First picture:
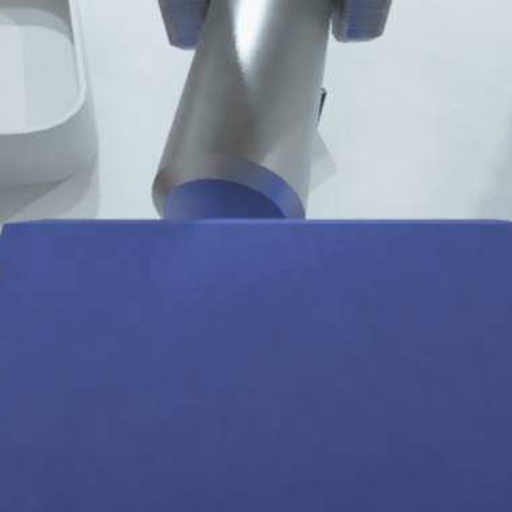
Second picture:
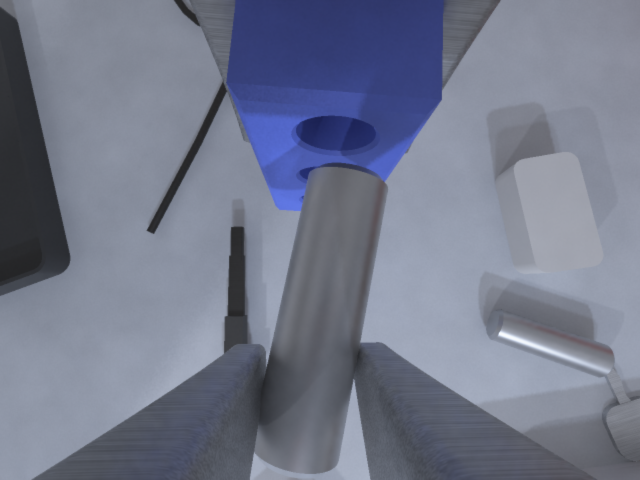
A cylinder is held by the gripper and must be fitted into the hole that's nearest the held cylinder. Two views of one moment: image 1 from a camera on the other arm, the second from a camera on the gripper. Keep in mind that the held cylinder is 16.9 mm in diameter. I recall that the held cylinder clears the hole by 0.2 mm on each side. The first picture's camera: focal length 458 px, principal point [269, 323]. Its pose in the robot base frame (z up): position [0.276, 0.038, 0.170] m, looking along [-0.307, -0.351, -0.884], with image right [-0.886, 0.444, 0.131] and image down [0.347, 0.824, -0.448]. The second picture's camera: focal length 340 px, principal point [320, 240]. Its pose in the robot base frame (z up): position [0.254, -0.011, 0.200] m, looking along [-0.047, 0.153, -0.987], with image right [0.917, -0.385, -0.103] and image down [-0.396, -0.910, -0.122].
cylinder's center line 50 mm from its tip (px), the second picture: [299, 423]
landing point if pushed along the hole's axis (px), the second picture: [351, 138]
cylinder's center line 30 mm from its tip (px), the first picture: [264, 47]
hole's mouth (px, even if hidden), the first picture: [256, 295]
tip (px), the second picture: [349, 176]
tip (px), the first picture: [225, 224]
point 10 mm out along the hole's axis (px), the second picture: [332, 182]
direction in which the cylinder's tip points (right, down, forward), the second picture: [0.20, -0.97, 0.14]
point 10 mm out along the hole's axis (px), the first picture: [257, 216]
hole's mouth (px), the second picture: [335, 138]
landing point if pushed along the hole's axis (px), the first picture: [222, 292]
